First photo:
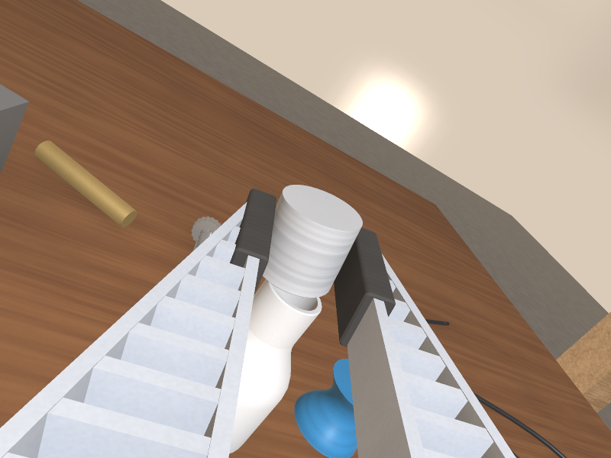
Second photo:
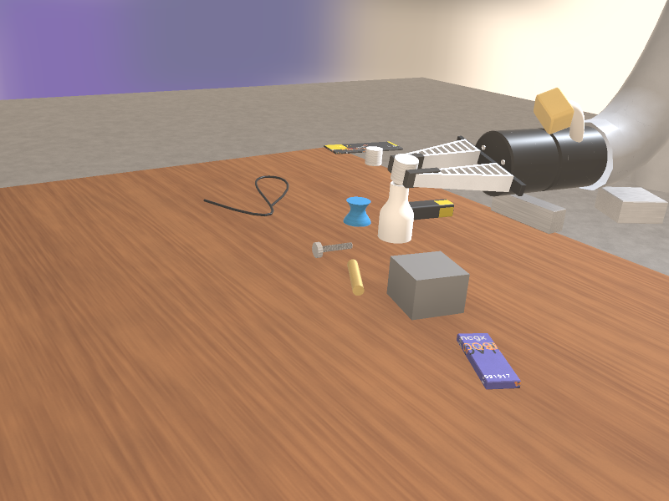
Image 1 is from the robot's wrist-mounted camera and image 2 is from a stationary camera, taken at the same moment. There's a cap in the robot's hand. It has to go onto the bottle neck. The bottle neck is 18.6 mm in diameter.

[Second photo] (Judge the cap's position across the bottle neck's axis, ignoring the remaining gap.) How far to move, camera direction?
3.7 mm away from the camera.
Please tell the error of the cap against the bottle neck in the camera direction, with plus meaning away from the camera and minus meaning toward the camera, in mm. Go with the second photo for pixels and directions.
-3.7 mm
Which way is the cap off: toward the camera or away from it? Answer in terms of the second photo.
Toward the camera, 3.7 mm.
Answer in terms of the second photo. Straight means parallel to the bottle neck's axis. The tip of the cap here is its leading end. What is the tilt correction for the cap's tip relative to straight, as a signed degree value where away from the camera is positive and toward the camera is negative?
-10°
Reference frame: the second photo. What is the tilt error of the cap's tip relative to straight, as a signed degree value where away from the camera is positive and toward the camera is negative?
+10°
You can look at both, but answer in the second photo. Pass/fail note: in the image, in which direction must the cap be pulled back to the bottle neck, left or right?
Left
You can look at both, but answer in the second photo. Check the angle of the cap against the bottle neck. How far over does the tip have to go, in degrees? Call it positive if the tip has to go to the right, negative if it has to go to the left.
+6°
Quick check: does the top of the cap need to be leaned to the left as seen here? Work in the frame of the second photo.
Yes.
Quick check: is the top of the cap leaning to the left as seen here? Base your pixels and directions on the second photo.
No.
